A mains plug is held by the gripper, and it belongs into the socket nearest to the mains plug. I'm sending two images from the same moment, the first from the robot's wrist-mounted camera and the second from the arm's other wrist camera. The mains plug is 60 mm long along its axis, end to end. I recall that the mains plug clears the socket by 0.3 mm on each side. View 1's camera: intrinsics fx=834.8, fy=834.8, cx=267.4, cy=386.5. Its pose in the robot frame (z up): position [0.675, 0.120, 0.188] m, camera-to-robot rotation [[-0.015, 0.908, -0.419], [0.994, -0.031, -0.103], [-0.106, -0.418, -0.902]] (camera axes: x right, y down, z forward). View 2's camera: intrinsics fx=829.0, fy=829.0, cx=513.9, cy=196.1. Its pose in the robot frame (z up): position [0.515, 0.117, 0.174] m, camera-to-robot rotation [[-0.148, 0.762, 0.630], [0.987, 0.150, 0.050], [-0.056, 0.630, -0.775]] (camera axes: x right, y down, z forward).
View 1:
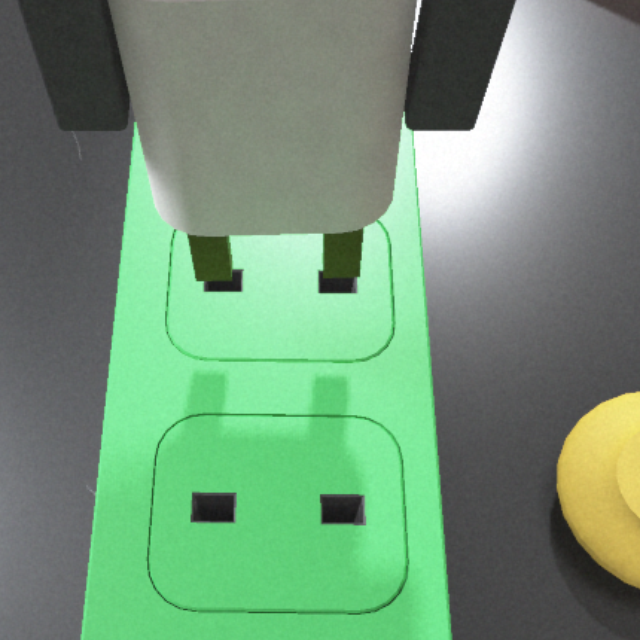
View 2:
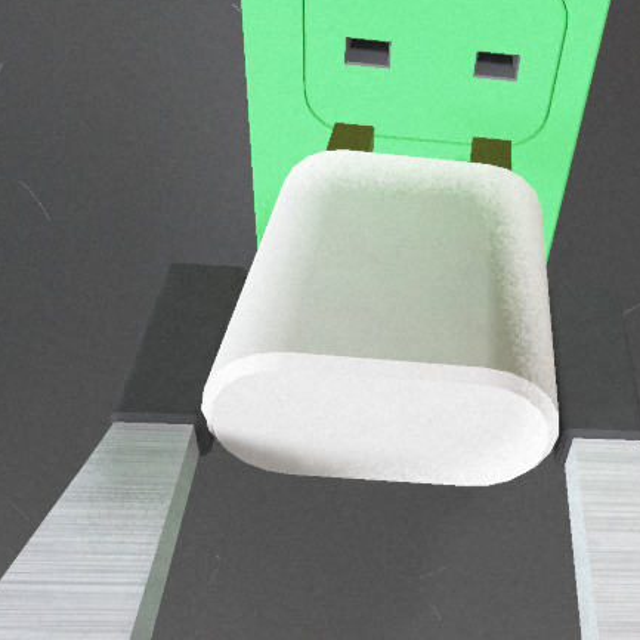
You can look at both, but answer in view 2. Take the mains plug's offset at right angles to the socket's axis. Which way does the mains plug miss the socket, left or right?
left
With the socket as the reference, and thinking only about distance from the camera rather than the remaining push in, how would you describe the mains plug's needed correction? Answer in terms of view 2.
Closer to the camera
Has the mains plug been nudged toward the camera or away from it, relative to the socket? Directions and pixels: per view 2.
Away from it
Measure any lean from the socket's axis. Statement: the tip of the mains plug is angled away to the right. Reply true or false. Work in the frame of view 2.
true
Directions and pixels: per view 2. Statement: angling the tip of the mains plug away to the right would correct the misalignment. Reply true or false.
false
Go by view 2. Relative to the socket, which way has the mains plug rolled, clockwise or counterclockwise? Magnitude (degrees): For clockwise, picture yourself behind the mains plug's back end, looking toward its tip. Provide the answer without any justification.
0.8° counterclockwise
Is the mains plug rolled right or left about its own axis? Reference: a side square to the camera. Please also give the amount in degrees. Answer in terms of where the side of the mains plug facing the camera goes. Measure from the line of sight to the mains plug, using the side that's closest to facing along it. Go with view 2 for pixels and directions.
2.9° left
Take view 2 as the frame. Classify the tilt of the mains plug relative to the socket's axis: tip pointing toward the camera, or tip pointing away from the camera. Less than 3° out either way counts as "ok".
Away
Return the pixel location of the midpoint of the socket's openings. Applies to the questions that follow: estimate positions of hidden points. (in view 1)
(280, 281)
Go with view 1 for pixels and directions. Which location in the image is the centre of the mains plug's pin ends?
(277, 271)
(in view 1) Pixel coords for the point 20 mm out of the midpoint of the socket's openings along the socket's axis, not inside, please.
(282, 218)
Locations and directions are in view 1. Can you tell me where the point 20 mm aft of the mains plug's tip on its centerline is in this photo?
(273, 190)
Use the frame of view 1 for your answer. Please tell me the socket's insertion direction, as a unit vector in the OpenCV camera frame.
[0.00, 0.42, 0.91]
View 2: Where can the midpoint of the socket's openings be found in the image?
(433, 59)
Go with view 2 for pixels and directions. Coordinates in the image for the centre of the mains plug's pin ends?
(423, 140)
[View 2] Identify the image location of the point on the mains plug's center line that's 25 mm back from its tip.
(410, 231)
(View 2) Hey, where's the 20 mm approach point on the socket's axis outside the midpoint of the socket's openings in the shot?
(429, 127)
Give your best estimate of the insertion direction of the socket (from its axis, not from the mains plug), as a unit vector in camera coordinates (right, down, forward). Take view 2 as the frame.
[-0.05, -0.64, 0.76]
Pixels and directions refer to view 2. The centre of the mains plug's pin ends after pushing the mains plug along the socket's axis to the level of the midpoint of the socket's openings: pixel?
(426, 93)
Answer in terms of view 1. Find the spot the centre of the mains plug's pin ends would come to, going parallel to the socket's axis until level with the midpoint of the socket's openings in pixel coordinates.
(276, 312)
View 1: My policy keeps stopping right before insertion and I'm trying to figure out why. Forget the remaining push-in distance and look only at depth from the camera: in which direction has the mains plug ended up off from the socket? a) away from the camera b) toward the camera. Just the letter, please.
b
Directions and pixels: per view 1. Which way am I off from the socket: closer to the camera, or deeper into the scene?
Closer to the camera.
